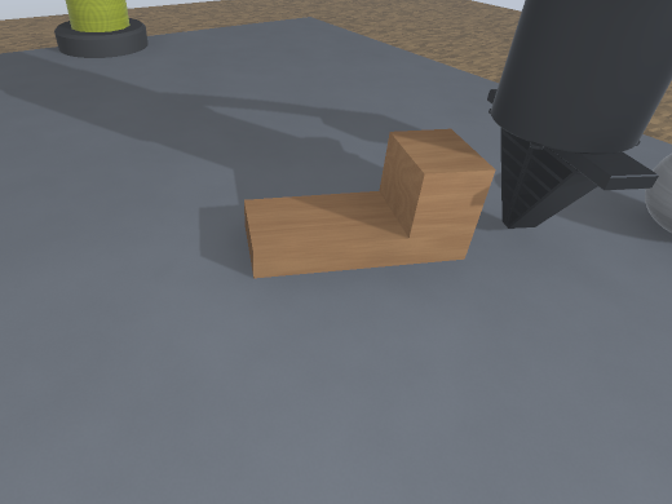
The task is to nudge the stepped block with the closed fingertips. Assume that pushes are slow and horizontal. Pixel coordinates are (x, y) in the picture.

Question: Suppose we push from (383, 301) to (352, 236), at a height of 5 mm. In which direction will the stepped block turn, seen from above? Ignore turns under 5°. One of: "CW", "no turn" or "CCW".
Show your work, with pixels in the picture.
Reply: In the picture, it goes mostly up.
The center of mass is at (382, 210). Projected to the push's height, it's at (378, 231).
The push's line passes left of the center of mass.
Pushing up, left of the center of mass, turns it clockwise.
Answer: CW
